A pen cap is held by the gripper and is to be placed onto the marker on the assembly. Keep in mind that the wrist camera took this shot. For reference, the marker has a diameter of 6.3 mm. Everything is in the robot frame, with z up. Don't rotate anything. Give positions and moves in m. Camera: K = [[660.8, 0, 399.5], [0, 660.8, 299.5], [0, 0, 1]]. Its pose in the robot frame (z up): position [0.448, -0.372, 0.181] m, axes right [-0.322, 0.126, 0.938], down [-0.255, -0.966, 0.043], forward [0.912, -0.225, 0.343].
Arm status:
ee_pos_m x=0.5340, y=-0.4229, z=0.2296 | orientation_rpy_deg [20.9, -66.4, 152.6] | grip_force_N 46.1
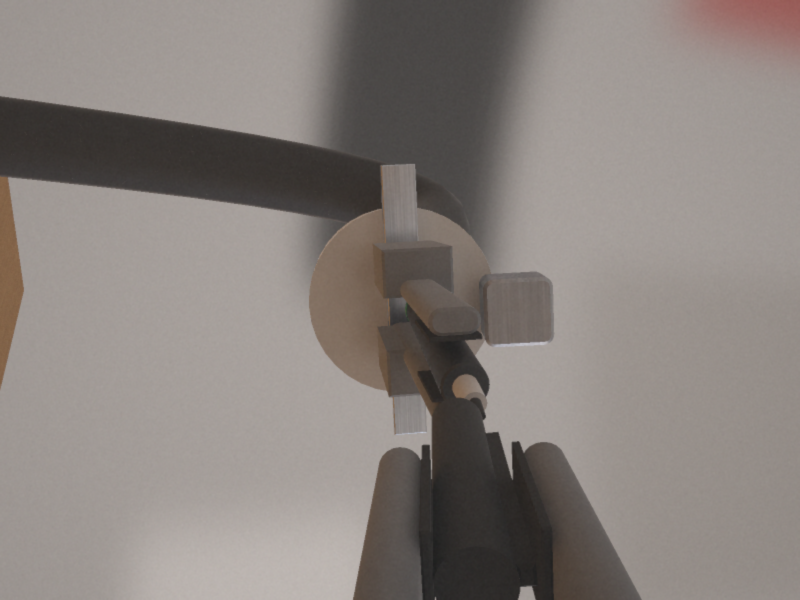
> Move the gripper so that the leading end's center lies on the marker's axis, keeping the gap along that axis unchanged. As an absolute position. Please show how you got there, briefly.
Now at x=0.5340, y=-0.4229, z=0.2296
Move by x=-0.0012, y=0.0011, z=0.0053
x: 0.5340 - 0.0012 = 0.5328
y: -0.4229 + 0.0011 = -0.4218
z: 0.2296 + 0.0053 = 0.2349
Answer: x=0.5328, y=-0.4218, z=0.2349
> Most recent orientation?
[20.9, -66.4, 152.6]
